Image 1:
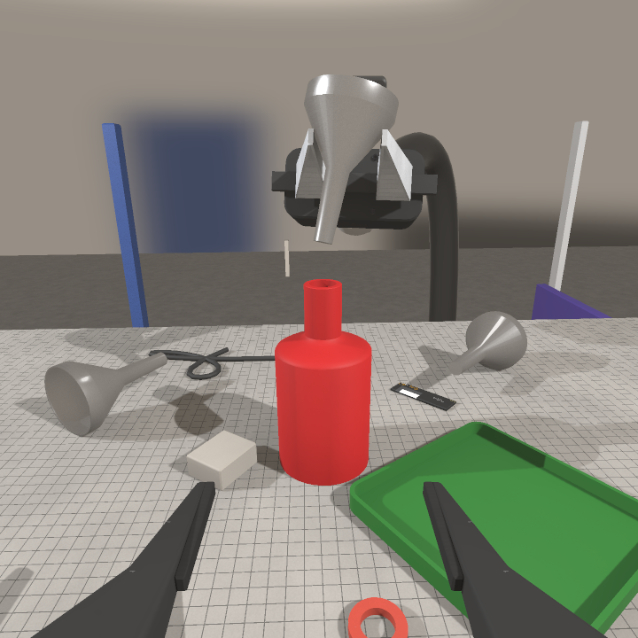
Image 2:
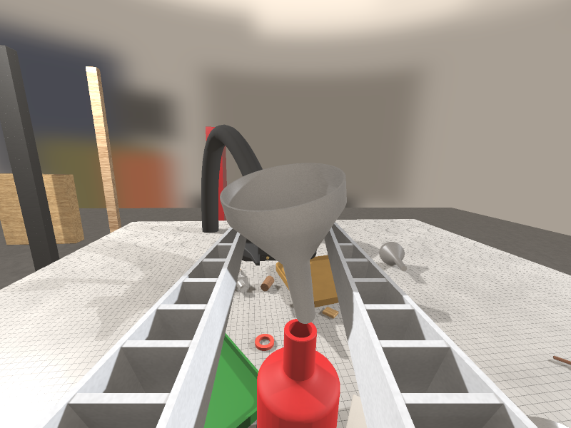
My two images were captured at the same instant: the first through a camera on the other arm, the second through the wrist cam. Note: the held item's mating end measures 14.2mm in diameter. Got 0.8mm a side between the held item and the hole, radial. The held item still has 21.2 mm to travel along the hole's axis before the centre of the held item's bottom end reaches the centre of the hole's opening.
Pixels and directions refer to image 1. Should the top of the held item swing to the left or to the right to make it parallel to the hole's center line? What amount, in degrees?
left, 12 degrees

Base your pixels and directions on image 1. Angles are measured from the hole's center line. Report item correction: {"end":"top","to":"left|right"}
{"end":"top","to":"left"}

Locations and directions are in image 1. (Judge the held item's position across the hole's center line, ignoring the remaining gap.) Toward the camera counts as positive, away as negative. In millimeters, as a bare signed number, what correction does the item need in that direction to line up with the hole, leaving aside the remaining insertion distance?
14.4

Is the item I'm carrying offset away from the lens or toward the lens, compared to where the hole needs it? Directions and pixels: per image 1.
It's offset away from the lens.

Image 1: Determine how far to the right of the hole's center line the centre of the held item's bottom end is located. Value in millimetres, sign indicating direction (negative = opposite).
0.2

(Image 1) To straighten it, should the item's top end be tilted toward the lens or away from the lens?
Toward the lens, 14 degrees.

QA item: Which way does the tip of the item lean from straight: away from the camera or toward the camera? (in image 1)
The tip leans 14° toward the camera.
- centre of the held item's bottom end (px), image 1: [322, 242]
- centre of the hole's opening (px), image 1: [322, 283]
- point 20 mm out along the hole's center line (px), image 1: [322, 248]
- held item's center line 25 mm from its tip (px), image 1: [331, 200]
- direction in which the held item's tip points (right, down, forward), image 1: [-0.20, 0.97, 0.10]
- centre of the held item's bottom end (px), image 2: [305, 315]
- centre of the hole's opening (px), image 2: [300, 329]
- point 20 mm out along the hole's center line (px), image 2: [301, 302]
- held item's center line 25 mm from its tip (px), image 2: [300, 284]
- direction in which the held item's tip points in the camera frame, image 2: [0.16, 0.88, 0.46]
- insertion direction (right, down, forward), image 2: [-0.03, 0.97, 0.22]
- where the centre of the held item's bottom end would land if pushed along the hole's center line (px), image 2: [304, 345]
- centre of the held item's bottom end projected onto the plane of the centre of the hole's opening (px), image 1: [323, 277]

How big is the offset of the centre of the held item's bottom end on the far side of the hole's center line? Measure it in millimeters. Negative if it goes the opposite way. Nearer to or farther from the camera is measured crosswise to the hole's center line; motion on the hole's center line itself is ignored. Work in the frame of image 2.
-14.1

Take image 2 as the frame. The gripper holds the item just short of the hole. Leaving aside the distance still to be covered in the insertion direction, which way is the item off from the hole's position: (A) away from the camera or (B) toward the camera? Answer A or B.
B

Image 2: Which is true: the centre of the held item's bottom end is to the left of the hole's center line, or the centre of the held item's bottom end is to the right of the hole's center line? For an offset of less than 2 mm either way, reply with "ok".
right

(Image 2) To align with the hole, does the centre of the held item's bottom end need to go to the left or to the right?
left
